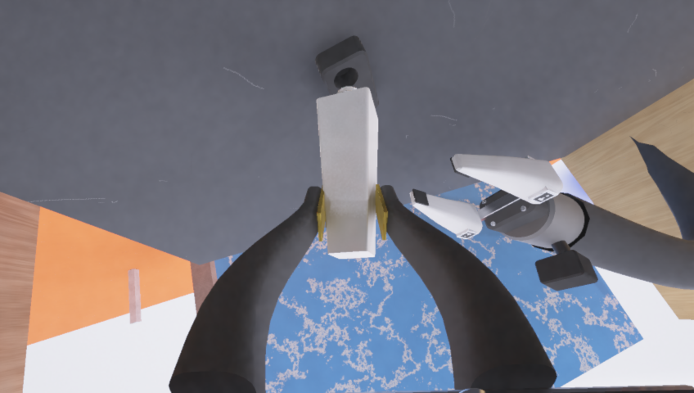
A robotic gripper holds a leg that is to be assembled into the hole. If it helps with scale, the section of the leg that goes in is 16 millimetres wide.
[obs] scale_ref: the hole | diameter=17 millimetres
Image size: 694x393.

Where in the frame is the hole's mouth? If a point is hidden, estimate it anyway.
[346, 78]
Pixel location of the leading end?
[348, 95]
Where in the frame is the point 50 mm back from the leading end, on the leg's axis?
[350, 164]
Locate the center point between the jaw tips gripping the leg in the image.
[350, 196]
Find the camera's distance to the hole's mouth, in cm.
18.4 cm
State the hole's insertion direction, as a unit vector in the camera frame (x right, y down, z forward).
[-0.33, -0.88, 0.33]
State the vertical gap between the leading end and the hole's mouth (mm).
13.6 mm
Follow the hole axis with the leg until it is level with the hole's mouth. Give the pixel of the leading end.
[341, 79]
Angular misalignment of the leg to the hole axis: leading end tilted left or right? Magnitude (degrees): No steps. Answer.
Right, 17.1°
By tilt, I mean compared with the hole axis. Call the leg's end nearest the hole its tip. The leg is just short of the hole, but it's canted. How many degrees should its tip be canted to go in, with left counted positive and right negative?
+17.1°
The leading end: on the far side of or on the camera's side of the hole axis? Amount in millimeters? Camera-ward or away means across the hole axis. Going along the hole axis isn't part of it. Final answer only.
Camera's side, 1.2 mm
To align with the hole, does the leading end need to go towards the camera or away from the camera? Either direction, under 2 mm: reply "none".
none
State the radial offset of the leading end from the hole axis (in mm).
3.0 mm
